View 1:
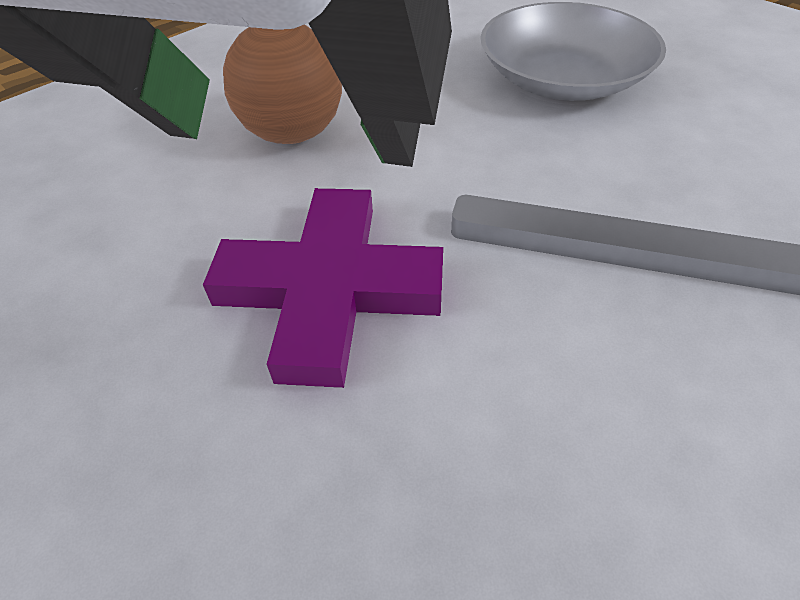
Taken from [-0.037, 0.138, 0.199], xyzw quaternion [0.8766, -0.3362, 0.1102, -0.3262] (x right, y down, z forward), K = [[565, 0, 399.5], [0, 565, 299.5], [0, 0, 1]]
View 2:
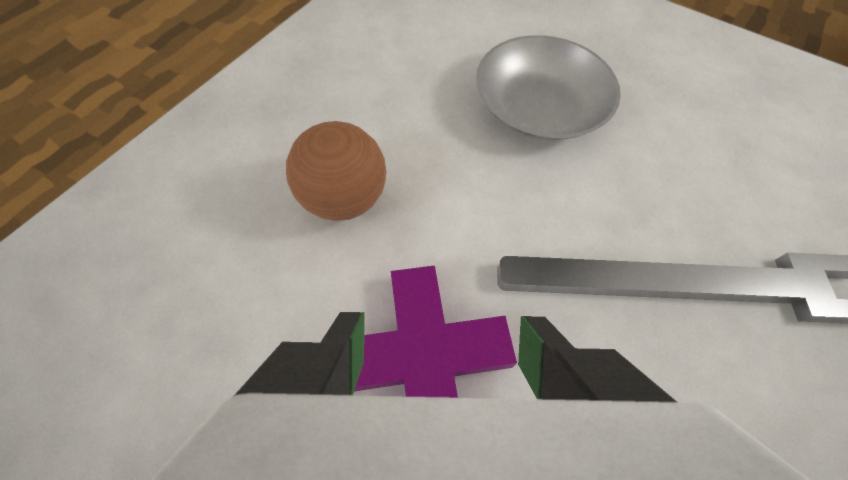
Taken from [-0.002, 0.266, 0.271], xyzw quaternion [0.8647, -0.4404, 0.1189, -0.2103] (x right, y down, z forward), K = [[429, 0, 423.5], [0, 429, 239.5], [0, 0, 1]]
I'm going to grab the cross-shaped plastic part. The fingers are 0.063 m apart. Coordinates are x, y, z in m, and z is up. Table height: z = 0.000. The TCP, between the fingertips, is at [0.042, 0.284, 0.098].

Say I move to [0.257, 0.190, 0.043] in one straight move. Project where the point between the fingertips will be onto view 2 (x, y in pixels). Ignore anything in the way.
[739, 182]

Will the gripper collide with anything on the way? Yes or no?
No

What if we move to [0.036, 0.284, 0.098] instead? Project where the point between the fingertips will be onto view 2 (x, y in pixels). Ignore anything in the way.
[433, 350]

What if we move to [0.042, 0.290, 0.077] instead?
[427, 342]

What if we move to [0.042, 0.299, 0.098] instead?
[413, 318]

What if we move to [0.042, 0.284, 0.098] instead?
[442, 338]

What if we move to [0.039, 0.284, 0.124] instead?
[442, 324]

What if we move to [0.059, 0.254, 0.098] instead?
[528, 347]

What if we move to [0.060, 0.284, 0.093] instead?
[465, 306]
